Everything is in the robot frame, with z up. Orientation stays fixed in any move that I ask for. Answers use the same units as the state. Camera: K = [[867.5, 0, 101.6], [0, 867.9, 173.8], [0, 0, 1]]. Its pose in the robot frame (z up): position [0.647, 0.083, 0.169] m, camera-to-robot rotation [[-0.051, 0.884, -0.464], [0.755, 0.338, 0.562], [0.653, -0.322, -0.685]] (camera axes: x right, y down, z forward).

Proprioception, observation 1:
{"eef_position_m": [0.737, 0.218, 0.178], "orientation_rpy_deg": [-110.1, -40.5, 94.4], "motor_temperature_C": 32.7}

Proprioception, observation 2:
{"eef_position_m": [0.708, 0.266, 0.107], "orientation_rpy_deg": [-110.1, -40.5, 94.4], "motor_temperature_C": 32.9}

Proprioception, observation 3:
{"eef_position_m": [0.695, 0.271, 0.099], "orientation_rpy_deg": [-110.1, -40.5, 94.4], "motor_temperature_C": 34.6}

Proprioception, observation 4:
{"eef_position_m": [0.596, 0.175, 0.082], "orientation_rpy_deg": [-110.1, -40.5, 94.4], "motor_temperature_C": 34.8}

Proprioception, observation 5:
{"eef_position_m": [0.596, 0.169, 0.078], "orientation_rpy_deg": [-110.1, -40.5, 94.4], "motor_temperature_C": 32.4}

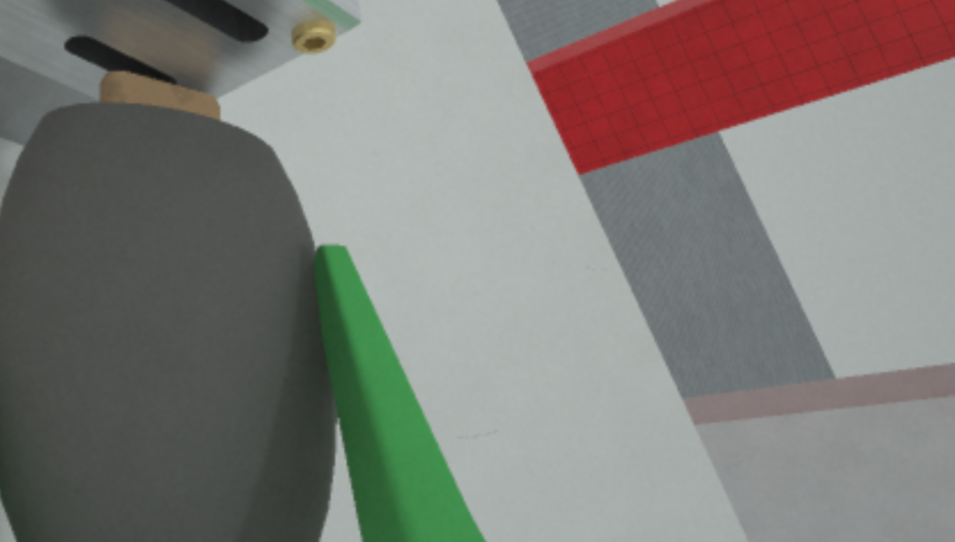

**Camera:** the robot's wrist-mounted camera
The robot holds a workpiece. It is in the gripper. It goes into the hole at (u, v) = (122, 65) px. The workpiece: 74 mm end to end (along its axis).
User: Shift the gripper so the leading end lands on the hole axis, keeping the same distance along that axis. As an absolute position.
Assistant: [0.597, 0.160, 0.078]
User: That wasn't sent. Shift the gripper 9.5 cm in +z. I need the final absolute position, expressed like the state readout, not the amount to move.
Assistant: [0.596, 0.169, 0.173]
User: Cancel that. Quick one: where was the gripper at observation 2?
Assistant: [0.708, 0.266, 0.107]
